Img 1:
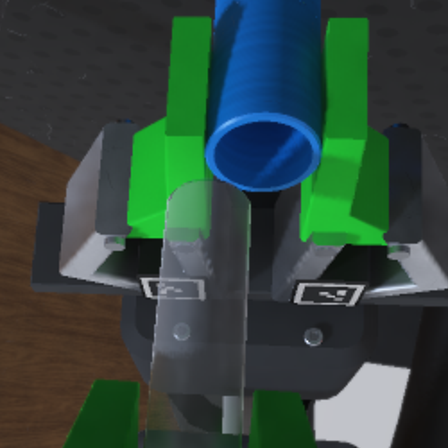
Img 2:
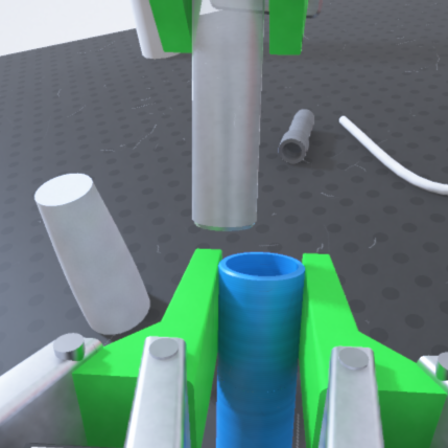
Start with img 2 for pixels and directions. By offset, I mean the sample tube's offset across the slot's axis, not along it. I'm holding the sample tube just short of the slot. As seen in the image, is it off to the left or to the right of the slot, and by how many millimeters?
To the left, 8.5 mm
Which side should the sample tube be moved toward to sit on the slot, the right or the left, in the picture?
right
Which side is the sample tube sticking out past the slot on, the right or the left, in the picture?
left
